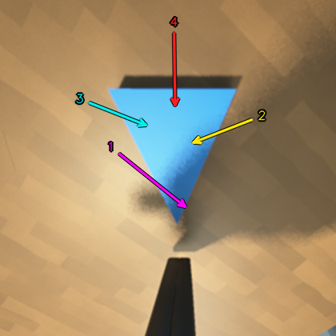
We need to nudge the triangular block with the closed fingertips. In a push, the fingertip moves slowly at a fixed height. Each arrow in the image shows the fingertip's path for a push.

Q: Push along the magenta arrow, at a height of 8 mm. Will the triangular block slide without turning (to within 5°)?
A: No.
